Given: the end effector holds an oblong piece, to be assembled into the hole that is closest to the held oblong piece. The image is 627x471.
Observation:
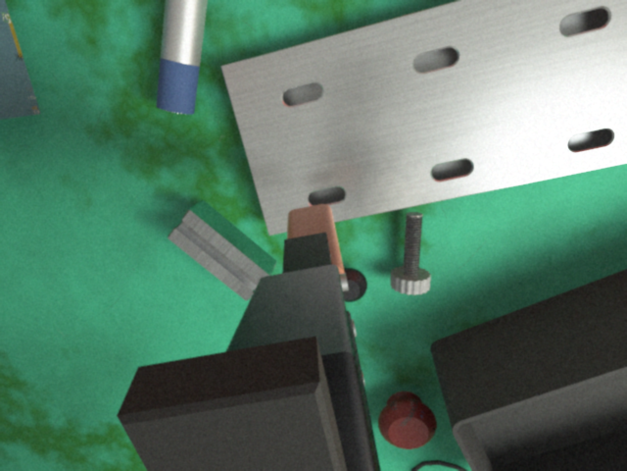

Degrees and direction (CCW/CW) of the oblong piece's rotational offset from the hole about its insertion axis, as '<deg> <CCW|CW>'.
4 CW
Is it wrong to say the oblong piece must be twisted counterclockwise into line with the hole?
No
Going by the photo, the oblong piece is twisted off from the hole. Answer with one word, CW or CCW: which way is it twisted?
CW
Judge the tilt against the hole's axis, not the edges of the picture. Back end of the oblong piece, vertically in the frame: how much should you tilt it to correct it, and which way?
8°, up
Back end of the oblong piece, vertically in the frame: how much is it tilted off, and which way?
8°, down
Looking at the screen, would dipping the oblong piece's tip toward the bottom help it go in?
Yes
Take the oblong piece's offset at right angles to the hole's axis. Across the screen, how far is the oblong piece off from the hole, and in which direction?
5 mm to the left
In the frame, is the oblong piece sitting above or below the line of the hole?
Above
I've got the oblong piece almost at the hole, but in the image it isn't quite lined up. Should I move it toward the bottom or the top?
bottom
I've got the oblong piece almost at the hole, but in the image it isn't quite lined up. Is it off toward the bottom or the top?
top
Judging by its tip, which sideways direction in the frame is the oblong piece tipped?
Left
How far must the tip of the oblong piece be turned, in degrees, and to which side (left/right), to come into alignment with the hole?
8 degrees, right
